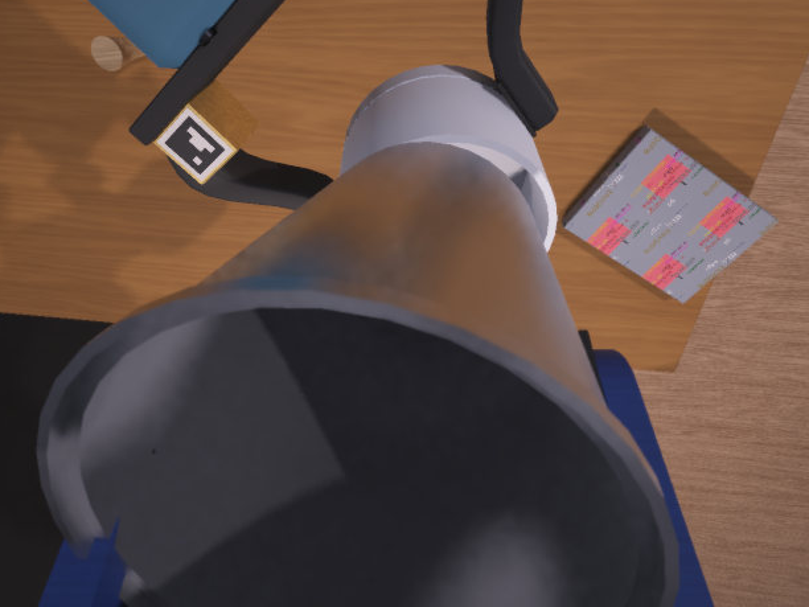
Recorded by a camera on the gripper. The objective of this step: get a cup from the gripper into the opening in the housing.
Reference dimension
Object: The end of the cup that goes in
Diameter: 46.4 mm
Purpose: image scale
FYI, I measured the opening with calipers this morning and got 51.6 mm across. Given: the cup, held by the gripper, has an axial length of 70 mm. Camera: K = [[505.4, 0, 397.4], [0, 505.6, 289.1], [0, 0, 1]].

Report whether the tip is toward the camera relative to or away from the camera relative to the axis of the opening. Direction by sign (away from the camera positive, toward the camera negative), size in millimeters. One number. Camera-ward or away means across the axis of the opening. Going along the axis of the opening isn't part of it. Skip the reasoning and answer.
-10
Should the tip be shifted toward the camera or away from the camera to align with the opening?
away
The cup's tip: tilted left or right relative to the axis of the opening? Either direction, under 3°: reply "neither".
right
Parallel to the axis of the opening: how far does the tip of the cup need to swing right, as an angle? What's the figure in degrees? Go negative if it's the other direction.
-8
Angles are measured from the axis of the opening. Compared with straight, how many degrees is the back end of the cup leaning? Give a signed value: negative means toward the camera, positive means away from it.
-18°
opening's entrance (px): (443, 236)
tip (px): (424, 253)
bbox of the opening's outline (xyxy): [341, 142, 548, 305]
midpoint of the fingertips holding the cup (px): (383, 357)
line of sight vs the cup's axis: 25°
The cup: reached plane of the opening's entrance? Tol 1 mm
no
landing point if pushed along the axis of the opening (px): (422, 203)
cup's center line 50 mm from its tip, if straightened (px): (438, 485)
